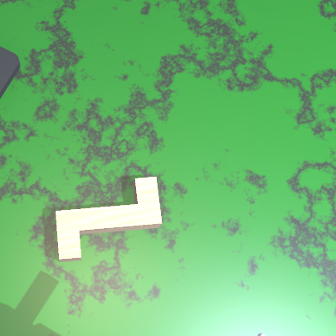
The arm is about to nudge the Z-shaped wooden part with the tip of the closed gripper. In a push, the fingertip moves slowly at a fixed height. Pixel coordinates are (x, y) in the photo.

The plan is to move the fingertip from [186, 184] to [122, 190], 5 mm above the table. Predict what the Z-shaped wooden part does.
It slides, and turns counterclockwise by about 20° (seen from above).
